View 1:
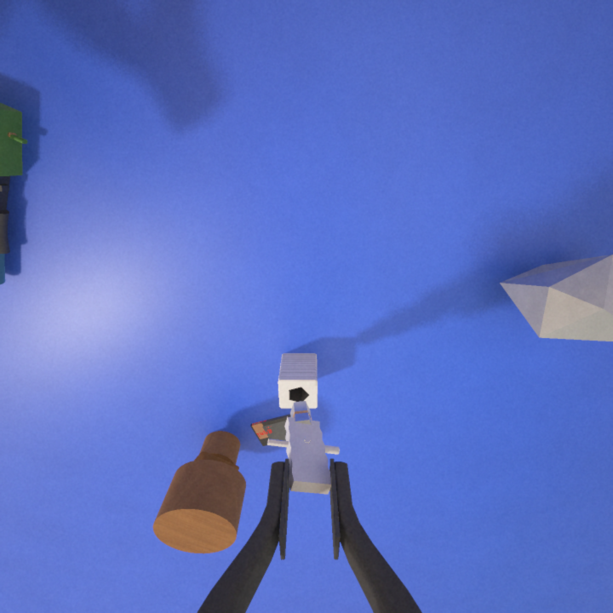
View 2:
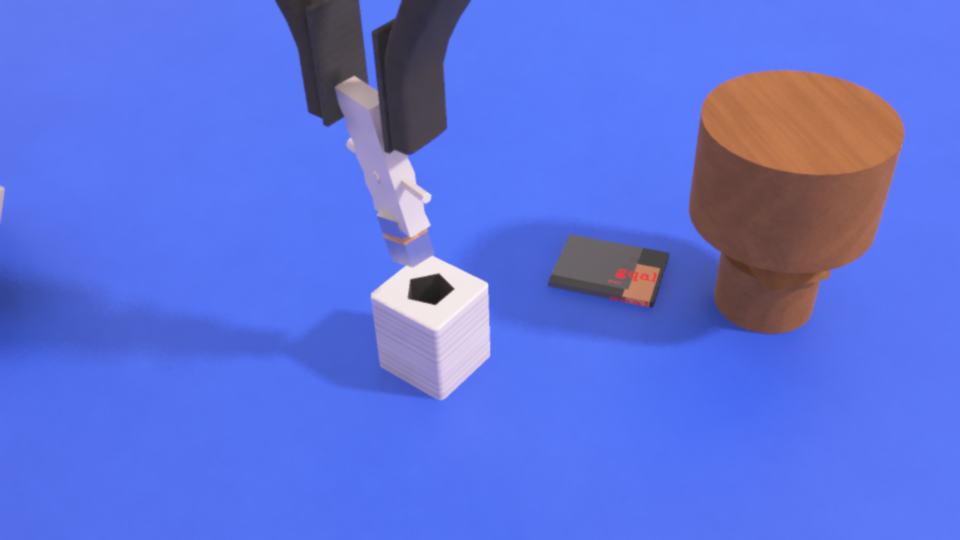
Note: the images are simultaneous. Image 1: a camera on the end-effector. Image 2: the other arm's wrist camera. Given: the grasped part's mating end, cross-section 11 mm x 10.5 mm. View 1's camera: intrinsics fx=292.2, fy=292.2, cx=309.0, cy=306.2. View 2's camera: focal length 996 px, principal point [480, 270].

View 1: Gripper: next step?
Swing the grasped part's back end 7° to the left and 7° away from the viewer, pivoting on its tip. Twist it 16° anticlockwise, as seen from its back end. Shift the grasped part 1.4 mm to the left and 3.0 mm away from the viewer. Then slide it straight in.
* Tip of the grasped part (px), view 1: [300, 408]
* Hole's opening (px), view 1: [298, 395]
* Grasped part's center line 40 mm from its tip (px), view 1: [308, 470]
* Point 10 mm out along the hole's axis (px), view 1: [297, 407]
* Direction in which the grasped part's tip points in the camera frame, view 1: [-0.12, -0.34, 0.93]
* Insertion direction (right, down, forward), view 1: [0.00, -0.45, 0.89]
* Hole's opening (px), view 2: [429, 288]
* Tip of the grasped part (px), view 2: [414, 253]
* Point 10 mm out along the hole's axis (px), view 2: [427, 259]
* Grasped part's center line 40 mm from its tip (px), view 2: [370, 121]
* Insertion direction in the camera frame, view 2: [0.03, 0.76, 0.65]
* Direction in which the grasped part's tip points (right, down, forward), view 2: [0.20, 0.74, 0.65]
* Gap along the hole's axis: 13.2 mm
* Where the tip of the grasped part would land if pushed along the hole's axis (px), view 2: [417, 292]
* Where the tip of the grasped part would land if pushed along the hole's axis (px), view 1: [300, 391]

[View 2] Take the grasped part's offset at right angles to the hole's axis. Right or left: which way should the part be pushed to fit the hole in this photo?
It should be pushed to the right.

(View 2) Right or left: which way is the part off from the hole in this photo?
It's off to the left.
